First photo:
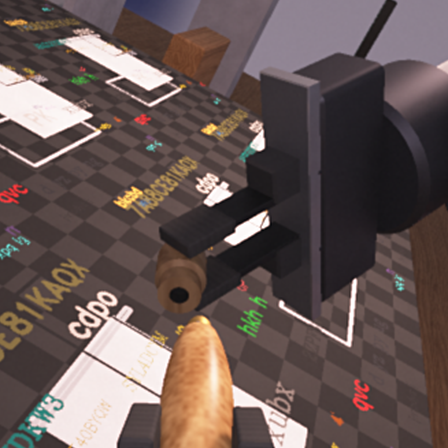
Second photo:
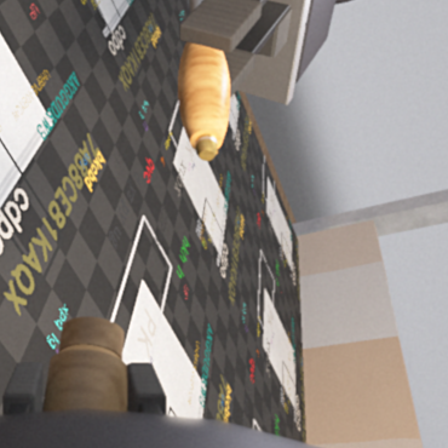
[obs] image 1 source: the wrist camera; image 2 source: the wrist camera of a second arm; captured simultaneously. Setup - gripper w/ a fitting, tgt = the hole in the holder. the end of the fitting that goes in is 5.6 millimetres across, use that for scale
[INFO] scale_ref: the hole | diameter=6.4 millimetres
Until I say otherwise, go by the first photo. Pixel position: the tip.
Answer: (199, 322)
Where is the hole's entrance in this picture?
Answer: (179, 295)
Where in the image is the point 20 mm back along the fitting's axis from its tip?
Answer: (197, 381)
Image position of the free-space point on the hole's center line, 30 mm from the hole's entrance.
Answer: (174, 357)
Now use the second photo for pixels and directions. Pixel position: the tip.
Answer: (206, 155)
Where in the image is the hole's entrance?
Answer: (92, 332)
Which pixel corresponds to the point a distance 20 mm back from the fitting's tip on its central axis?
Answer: (204, 105)
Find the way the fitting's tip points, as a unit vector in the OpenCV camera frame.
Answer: [-0.10, 0.77, -0.63]
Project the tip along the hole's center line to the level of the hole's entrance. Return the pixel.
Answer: (213, 321)
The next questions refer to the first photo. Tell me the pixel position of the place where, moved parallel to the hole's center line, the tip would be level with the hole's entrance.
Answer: (202, 224)
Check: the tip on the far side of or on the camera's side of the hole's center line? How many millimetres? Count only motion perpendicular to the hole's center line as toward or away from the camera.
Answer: 26.1 mm to the camera's side
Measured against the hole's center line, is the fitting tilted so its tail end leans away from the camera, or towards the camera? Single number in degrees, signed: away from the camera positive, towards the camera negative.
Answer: 0
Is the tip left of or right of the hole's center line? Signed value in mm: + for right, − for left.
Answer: +5.8
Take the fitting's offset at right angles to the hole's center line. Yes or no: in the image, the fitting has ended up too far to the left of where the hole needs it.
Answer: No
